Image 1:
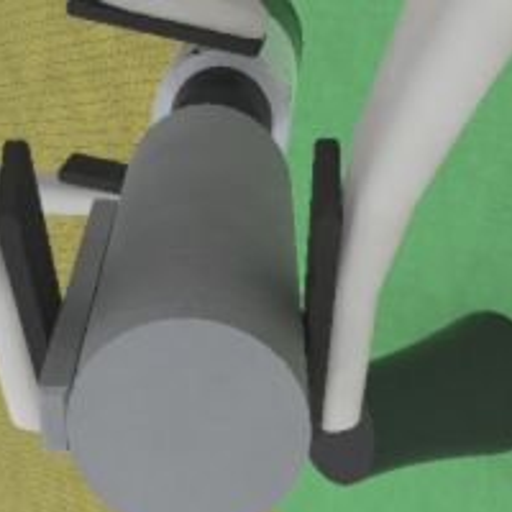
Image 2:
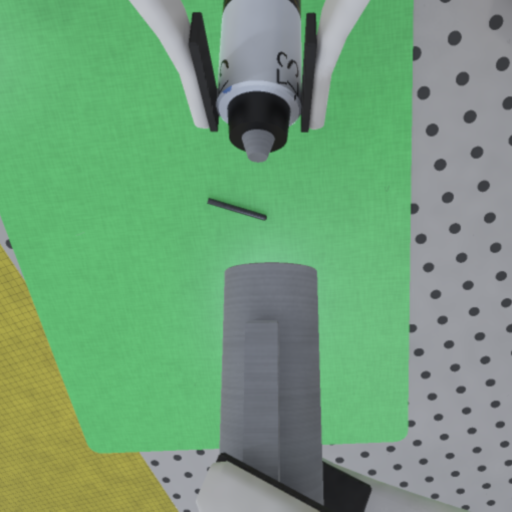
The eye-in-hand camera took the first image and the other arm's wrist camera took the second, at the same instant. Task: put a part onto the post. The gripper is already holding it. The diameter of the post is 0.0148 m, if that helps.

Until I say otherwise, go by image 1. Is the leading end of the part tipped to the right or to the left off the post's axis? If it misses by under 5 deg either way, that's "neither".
neither
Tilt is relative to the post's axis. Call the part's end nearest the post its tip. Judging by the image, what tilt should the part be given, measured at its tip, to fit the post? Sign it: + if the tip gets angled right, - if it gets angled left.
4°
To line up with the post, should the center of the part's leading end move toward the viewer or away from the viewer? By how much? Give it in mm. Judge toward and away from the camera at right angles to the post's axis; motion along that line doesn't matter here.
3.6 mm away
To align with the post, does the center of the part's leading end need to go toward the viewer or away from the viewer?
Away
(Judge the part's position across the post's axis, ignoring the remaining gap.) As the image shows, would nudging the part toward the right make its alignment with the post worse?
Yes
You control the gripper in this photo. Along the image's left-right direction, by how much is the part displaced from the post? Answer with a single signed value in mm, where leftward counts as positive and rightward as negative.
-0.8 mm
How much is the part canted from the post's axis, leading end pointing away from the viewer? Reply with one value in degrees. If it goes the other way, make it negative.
1
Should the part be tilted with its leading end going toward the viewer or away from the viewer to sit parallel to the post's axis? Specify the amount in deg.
1 deg toward
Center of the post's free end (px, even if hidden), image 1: [213, 151]
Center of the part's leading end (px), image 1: [208, 195]
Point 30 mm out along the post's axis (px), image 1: [189, 236]
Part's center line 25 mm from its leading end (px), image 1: [201, 284]
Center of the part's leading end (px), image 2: [271, 271]
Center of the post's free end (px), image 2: [257, 157]
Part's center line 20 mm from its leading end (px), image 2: [271, 372]
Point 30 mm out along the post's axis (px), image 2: [253, 289]
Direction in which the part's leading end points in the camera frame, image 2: [0.00, -0.97, 0.25]
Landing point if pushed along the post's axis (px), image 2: [273, 160]
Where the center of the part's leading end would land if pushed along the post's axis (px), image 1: [227, 126]
